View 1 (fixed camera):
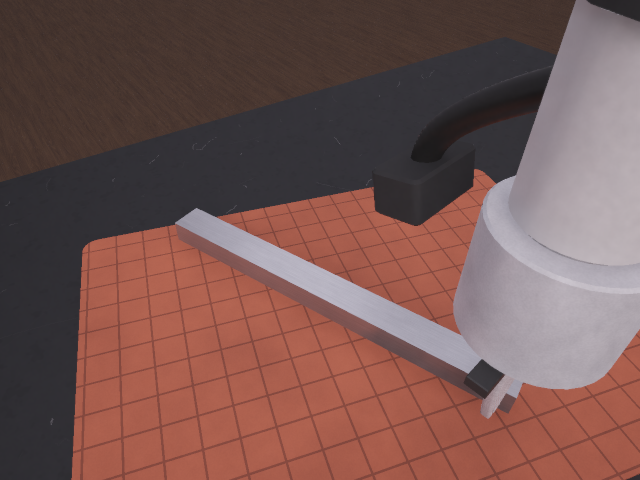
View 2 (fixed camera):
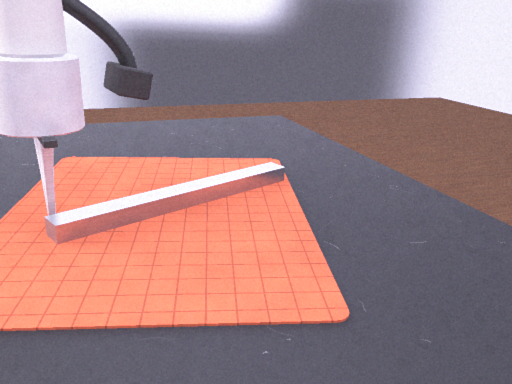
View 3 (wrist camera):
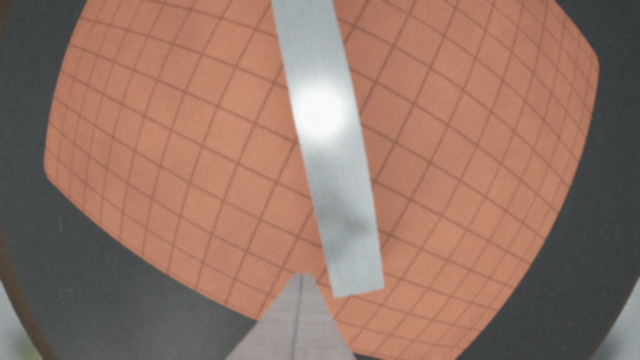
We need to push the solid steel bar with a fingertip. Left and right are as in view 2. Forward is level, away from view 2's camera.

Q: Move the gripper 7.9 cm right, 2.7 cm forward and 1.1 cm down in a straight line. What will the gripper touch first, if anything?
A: The solid steel bar
